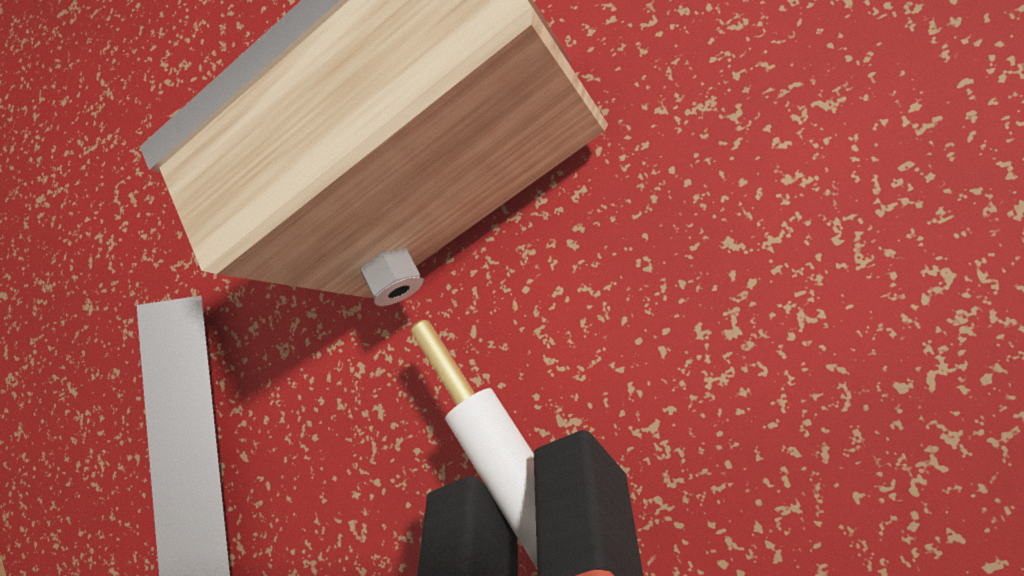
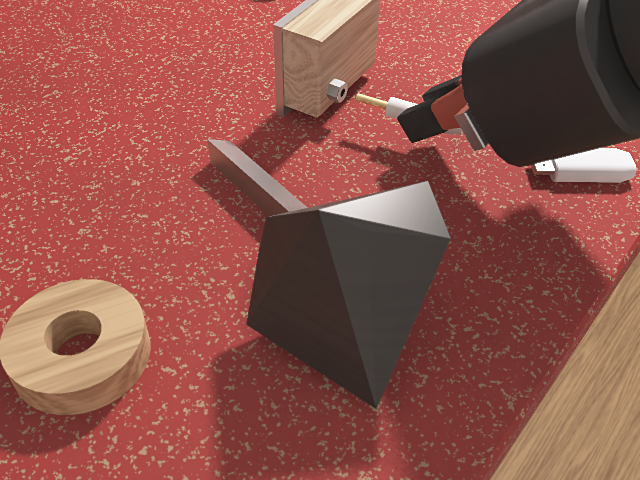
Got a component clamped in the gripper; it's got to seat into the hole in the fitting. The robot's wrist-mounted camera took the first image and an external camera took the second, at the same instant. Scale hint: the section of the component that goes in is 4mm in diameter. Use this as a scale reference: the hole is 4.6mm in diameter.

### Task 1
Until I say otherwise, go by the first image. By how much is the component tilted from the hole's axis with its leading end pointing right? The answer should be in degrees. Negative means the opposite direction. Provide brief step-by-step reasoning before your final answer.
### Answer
Leading end at (418, 324)
30 mm back along its center line: (504, 461)
If it were straight, that would be at (492, 470)
The difference has a component of 14.7 px right
At about 5.78 px/mm, that's 14.7 / 5.78 = 2.5 mm
Its tail end leans asin(2.5 / 30) = 5° that way, so its leading end points left
=> -5
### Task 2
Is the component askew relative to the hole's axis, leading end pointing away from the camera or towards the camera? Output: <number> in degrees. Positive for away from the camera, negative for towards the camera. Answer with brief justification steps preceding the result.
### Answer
If it were straight, the component would be seen about 73° from end-on
It's seen about 71° from end-on
Its tail end leans 73 - 71 = 2° towards the camera, so its leading end points away from the camera
=> +2
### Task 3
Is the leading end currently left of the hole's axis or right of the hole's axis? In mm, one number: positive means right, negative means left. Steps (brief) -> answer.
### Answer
Leading end at (418, 324), hole at (398, 291)
Gap along the axis ≈ 7.7 mm
Pushed straight in, it lands at (401, 290)
Its miss has a component of 2.5 px right
Scale that way ≈ 5.28 px/mm
Offset = 2.5 / 5.28 = 0.5 mm
=> +0.5
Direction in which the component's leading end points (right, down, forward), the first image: [-0.55, -0.78, 0.30]
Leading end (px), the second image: (356, 96)
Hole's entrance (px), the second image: (342, 92)
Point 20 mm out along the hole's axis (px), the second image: (377, 105)
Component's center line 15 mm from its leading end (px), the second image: (383, 104)
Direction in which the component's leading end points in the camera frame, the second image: [-0.90, -0.33, 0.30]
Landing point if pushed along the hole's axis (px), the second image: (343, 92)
